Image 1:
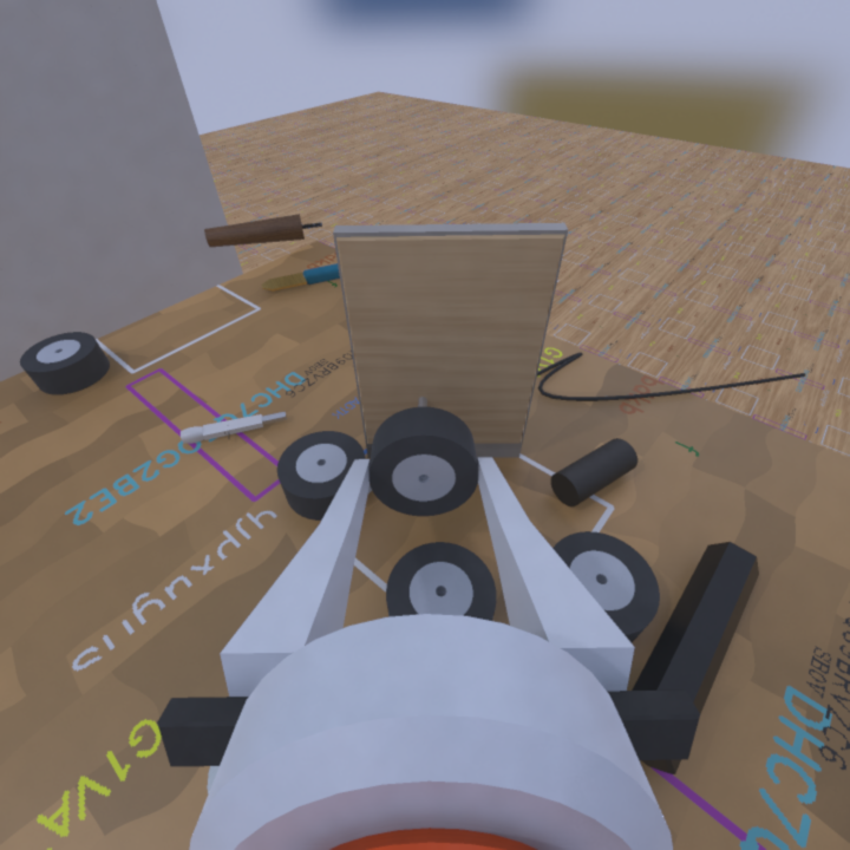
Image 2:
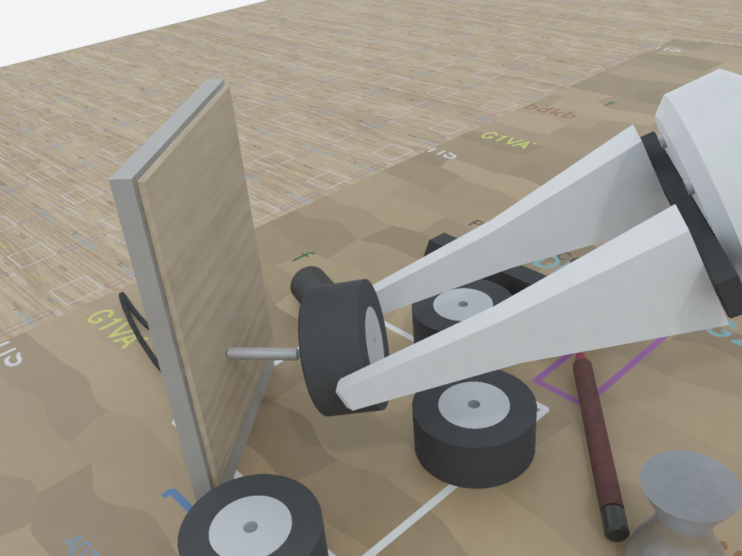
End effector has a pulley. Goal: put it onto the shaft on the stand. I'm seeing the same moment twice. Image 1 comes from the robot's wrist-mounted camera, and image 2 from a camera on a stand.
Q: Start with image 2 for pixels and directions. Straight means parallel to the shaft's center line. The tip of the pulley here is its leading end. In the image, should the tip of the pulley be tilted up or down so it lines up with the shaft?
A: up
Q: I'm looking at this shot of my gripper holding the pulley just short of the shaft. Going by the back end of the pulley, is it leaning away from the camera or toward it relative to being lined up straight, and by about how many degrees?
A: Toward the camera, 5°
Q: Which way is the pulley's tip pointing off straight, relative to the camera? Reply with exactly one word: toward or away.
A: away
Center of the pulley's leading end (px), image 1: x=423, y=447
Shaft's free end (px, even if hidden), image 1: x=422, y=437
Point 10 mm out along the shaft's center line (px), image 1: x=422, y=453
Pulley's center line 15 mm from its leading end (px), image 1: x=423, y=469
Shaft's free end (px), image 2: x=299, y=354
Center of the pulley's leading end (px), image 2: x=318, y=351
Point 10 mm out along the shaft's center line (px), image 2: x=327, y=354
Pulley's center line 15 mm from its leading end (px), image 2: x=359, y=346
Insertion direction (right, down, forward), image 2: [-0.99, 0.00, 0.14]
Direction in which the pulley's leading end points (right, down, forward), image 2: [-0.97, 0.15, 0.21]
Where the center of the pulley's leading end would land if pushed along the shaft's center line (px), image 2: x=299, y=351
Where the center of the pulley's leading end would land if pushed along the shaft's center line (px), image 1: x=423, y=436
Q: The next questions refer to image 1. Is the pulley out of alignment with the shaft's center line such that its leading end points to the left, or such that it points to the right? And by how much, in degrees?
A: 1 degree left
